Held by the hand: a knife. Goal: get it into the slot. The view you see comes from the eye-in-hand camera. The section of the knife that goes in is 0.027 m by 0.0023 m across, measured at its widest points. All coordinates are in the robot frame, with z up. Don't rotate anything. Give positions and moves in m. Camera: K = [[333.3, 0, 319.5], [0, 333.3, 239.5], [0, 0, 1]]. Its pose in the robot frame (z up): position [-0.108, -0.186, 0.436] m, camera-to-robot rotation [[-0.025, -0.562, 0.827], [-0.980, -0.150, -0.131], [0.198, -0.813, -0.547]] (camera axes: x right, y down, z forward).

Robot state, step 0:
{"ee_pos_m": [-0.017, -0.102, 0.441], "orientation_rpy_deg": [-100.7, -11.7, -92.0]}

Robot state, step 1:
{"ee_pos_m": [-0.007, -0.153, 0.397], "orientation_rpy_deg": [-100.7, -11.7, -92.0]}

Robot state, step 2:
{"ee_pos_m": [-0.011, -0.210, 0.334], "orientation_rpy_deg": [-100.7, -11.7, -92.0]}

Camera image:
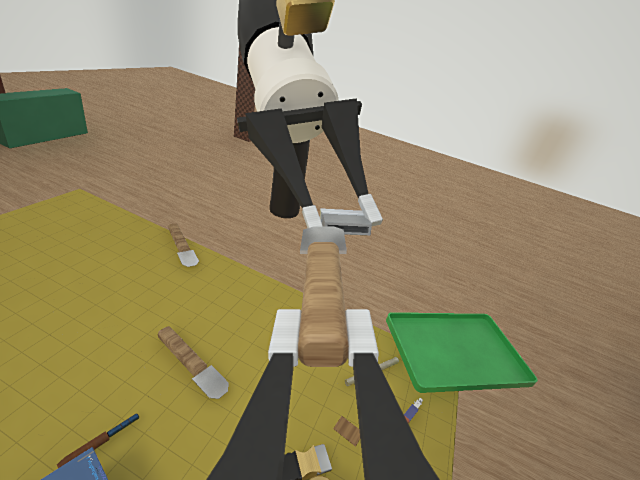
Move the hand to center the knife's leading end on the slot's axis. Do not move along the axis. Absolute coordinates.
[-0.011, -0.228, 0.335]

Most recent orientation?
[-100.7, -11.7, -92.0]

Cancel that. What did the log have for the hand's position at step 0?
[-0.017, -0.102, 0.441]
